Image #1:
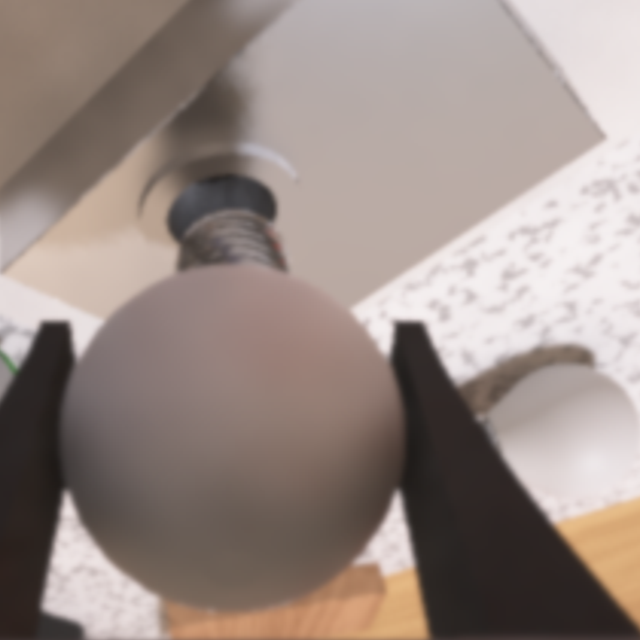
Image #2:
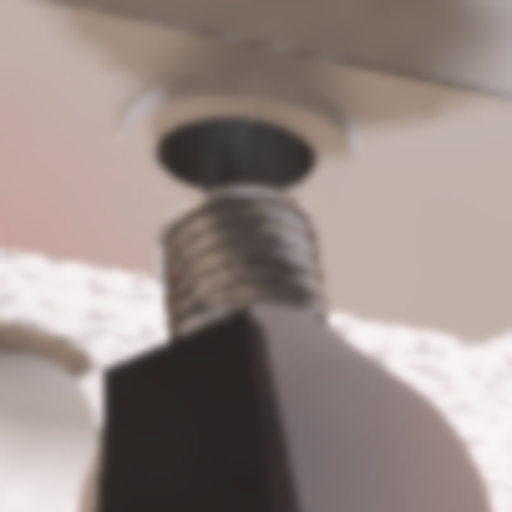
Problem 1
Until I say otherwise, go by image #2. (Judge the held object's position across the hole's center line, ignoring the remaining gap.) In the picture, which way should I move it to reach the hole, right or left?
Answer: left
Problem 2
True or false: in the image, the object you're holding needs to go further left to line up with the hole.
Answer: True
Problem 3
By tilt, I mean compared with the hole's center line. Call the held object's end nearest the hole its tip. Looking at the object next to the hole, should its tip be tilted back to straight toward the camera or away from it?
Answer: Its tip should be tilted back toward the camera.
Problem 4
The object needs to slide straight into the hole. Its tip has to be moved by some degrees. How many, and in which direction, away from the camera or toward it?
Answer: 18 degrees, toward the camera.
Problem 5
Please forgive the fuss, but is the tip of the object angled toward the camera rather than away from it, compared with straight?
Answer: No
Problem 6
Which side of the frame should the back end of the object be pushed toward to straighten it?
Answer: Left
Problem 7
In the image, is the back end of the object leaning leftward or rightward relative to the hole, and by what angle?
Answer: Rightward, 10°
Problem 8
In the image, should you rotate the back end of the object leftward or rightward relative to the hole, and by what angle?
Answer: Leftward, 10°
